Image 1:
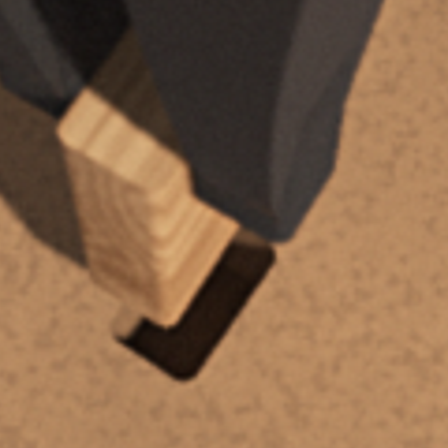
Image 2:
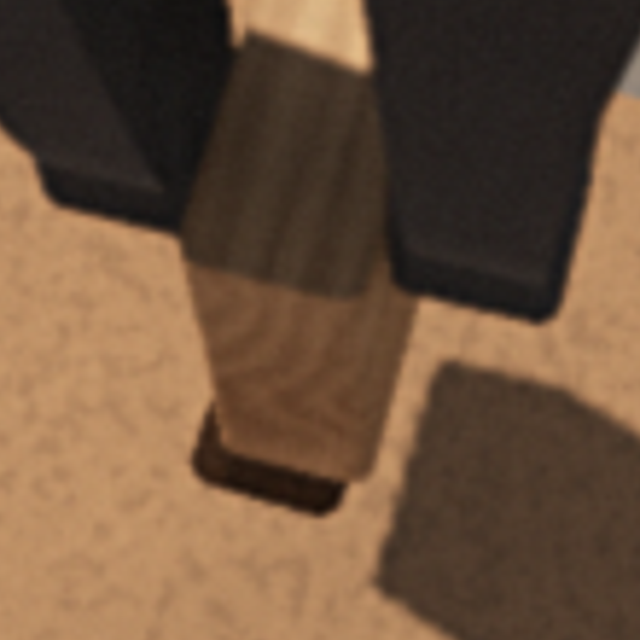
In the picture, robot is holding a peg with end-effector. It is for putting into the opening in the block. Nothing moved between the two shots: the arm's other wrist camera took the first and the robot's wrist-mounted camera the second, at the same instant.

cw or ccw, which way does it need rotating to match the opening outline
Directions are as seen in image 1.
cw

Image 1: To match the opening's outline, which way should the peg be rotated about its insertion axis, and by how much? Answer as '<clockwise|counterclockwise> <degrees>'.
clockwise 2.2

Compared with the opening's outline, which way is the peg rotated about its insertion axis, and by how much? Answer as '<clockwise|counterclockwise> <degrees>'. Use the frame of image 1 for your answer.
counterclockwise 2.2

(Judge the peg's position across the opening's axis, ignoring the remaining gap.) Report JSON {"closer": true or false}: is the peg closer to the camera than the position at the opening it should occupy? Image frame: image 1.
{"closer": false}

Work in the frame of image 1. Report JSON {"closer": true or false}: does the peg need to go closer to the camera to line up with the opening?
{"closer": true}

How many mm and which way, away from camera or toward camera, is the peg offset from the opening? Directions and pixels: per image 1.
2 mm away from the camera.

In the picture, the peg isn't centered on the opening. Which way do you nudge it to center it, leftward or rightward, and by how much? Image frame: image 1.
Rightward, 1 mm

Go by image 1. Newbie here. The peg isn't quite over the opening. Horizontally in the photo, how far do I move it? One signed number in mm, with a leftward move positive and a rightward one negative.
-1 mm

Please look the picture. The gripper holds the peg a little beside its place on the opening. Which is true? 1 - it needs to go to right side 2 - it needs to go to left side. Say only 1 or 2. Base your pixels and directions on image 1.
1
